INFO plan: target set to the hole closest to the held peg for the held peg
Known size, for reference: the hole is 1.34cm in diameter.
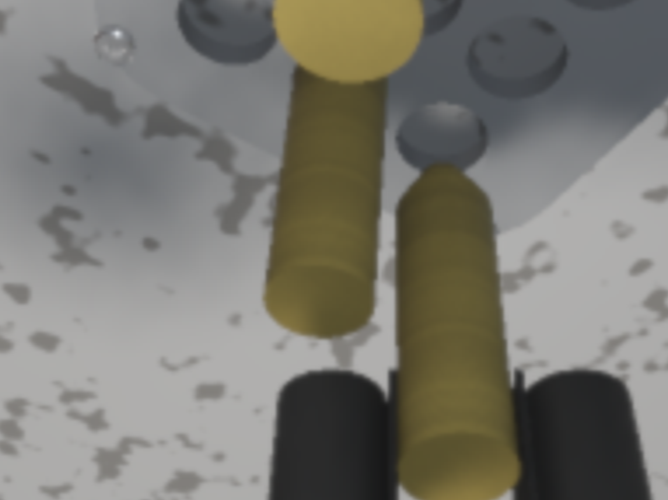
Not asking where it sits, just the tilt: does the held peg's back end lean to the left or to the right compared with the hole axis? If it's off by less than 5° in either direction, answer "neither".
neither
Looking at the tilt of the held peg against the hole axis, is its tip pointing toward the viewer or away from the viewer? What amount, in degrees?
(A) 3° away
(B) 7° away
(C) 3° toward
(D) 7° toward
B
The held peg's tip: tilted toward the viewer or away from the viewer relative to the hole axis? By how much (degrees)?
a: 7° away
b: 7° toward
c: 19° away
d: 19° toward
a
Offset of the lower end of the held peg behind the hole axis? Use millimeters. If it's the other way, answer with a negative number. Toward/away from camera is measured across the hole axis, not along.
-1
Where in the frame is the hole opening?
(441, 140)
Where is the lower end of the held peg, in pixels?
(441, 180)
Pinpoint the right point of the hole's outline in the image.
(488, 140)
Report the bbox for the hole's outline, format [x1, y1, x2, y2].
[396, 103, 488, 175]
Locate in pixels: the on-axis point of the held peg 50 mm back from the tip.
(457, 455)
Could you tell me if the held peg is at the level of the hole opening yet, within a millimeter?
No
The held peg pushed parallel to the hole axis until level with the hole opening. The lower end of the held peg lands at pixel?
(442, 136)
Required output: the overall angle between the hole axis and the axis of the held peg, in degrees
7°
